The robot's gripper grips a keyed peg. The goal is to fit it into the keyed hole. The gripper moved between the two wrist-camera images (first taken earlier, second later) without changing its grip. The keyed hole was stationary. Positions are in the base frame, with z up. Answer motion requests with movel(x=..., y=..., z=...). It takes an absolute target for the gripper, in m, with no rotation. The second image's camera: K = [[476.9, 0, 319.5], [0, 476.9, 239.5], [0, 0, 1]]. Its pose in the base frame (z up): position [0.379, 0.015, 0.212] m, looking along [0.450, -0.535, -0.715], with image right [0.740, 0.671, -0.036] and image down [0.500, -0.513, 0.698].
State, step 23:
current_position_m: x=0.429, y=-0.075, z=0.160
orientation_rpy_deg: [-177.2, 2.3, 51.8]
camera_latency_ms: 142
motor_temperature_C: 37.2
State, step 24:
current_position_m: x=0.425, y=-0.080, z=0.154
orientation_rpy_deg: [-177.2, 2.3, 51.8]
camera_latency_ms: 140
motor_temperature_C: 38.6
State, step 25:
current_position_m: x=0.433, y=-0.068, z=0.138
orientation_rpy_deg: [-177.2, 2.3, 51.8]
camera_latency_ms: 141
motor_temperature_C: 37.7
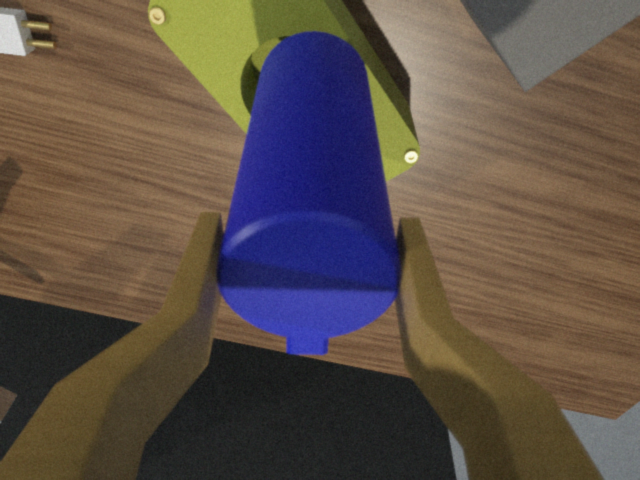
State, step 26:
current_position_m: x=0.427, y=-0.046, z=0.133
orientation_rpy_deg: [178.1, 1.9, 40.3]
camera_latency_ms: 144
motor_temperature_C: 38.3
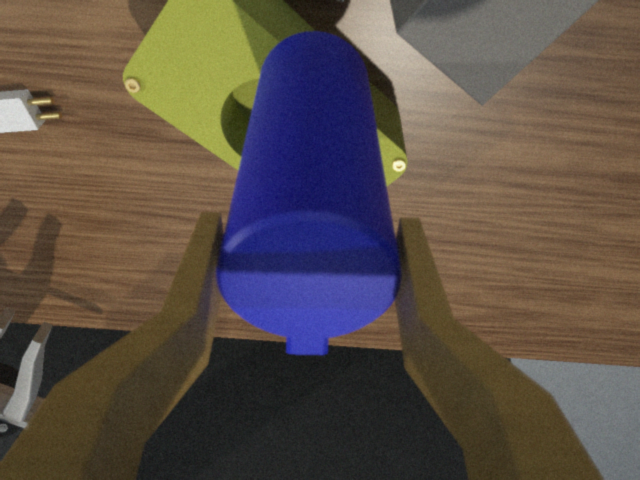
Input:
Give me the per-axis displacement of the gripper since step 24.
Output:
x=0.002, y=0.034, z=-0.021
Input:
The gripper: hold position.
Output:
movel(x=0.427, y=-0.046, z=0.133)
